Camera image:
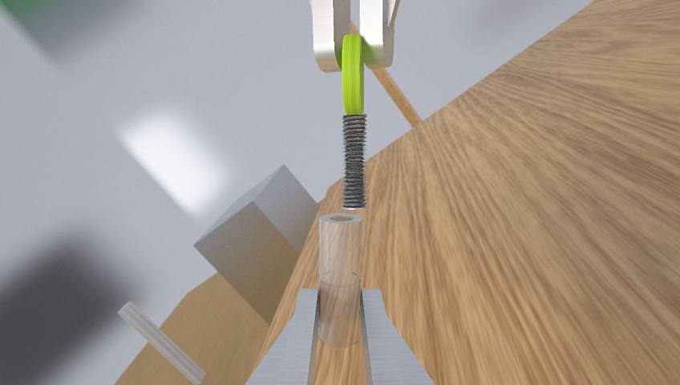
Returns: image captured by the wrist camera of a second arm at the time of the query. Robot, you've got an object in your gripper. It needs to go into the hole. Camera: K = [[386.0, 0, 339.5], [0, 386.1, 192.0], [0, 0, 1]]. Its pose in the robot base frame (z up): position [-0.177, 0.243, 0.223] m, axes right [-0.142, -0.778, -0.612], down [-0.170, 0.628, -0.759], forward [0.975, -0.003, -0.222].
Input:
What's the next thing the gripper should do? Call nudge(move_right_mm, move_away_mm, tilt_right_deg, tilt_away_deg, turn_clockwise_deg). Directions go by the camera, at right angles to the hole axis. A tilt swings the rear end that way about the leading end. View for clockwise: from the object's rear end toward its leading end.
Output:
nudge(-3.2, 11.0, 1, -5, 0)

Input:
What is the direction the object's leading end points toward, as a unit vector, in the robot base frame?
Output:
[-0.10, 0.62, -0.77]
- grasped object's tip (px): (354, 208)
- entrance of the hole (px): (341, 218)
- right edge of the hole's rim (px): (353, 218)
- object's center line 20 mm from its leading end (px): (354, 122)
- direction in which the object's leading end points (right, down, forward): [0.00, 1.00, 0.07]
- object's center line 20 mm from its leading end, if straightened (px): (356, 122)
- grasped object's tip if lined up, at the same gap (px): (341, 199)
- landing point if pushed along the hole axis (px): (353, 229)
